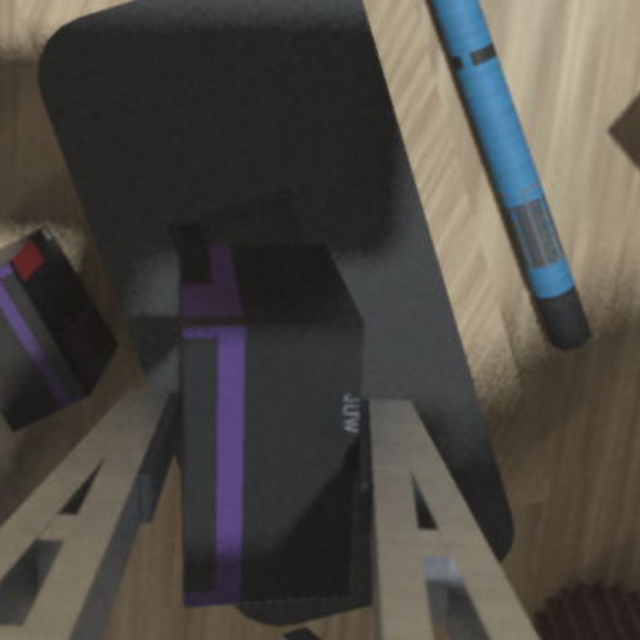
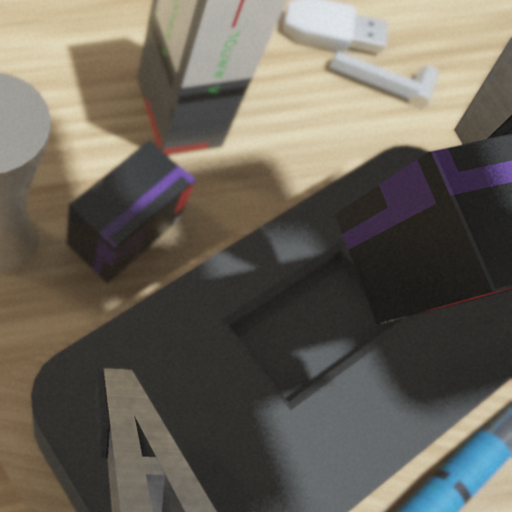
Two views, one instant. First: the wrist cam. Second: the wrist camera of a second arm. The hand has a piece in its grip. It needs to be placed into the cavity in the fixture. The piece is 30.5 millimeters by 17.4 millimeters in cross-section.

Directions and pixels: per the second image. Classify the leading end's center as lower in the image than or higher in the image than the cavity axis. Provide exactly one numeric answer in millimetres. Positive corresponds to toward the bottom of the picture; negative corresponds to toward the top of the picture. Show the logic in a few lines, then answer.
Leading end at [444, 247], cavity at [318, 319]
Gap along the axis ≈ 35.2 mm
Pushed straight in, it lands at [349, 319]
Its miss has a component of 0.2 px toward the bottom of the picture
Scale that way ≈ 4.85 px/mm
Offset = 0.2 / 4.85 = 0.0 mm
Answer: 0.0
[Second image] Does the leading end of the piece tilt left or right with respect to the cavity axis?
Left
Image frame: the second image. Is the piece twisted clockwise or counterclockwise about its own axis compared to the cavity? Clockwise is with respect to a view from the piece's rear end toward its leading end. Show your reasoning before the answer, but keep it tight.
Across its leading end, its midline runs from [422, 195] to [467, 301]
Matched to the cavity, that would run from [407, 201] to [483, 294]
So it's rolled about 19° clockwise
Answer: Clockwise
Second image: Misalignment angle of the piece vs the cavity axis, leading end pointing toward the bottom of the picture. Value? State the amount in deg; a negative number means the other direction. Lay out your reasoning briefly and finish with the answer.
Leading end at [444, 247]
10 mm back along its center line: [489, 228]
If it were straight, that would be at [483, 217]
The difference has a component of 11.3 px toward the bottom of the picture
At about 6.72 px/mm, that's 11.3 / 6.72 = 1.7 mm
Its rear end leans asin(1.7 / 10) = 10° that way, so its leading end points toward the top of the picture
Answer: -10
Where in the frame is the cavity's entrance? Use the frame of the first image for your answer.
[261, 303]
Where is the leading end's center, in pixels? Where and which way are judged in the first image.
[251, 361]
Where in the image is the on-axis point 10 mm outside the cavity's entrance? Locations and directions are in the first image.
[256, 327]
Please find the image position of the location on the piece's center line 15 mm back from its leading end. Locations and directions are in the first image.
[262, 420]
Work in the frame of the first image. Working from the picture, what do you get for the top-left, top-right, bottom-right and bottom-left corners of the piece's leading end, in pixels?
[180, 245], [325, 243], [316, 468], [180, 475]
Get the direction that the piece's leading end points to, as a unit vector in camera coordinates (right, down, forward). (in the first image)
[-0.16, -0.23, 0.96]
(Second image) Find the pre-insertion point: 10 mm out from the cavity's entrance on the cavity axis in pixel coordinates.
[338, 302]
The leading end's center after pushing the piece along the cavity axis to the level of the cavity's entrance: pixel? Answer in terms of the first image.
[272, 267]
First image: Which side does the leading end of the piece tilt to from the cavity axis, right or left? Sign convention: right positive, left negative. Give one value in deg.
-10
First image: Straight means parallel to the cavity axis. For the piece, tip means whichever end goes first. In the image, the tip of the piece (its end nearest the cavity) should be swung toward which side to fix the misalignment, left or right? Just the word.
right
